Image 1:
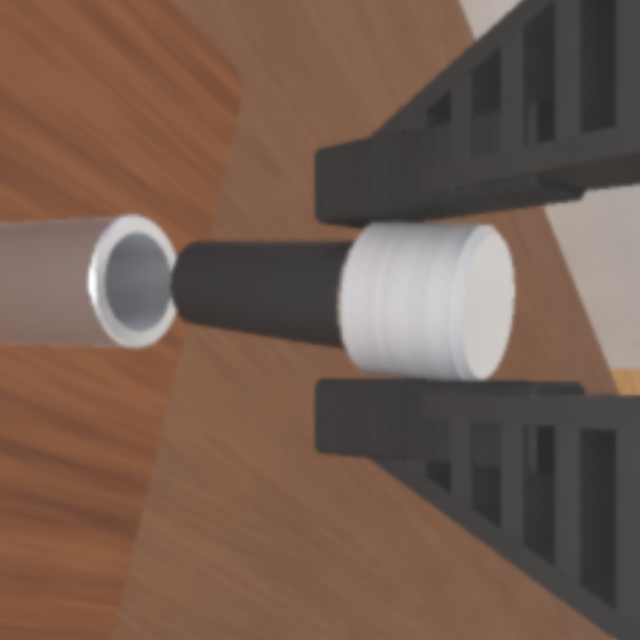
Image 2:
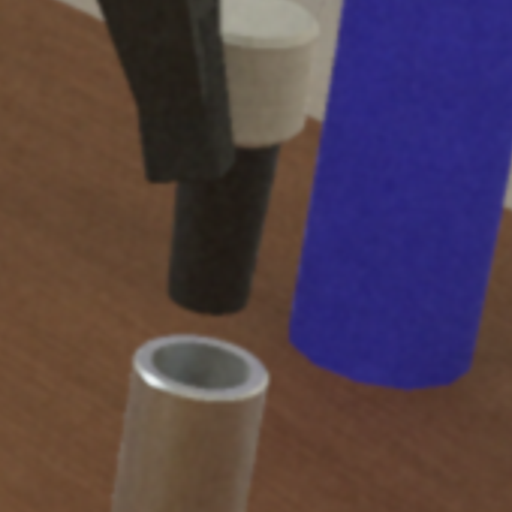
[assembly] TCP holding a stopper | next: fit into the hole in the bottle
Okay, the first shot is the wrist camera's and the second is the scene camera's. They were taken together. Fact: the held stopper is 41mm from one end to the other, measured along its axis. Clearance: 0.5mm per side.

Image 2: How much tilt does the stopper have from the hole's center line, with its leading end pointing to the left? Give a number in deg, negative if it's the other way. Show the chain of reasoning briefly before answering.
Leading end at [207, 294]
30 mm back along its center line: [237, 92]
If it were straight, that would be at [241, 87]
The difference has a component of 2.5 px to the left
At about 7.73 px/mm, that's 2.5 / 7.73 = 0.3 mm
Its rear end leans asin(0.3 / 30) = 1° that way, so its leading end points to the right
Answer: -1
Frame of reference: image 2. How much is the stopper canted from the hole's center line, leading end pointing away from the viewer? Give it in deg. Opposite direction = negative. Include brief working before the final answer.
Leading end at [207, 294]
30 mm back along its center line: [237, 92]
If it were straight, that would be at [241, 87]
The difference has a component of 5.5 px toward the viewer
At about 2.51 px/mm, that's 5.5 / 2.51 = 2.2 mm
Its rear end leans asin(2.2 / 30) = 4° that way, so its leading end points away from the viewer
Answer: 4
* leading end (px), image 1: [197, 283]
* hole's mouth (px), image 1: [139, 282]
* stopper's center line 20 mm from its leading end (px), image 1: [326, 293]
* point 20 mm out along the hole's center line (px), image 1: [258, 280]
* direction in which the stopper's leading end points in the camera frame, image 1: [-0.87, -0.11, 0.49]
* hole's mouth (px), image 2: [201, 365]
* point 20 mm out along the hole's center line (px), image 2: [223, 232]
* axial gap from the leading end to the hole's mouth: 10.6 mm
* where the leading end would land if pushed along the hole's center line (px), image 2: [196, 364]
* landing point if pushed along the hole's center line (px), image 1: [136, 283]
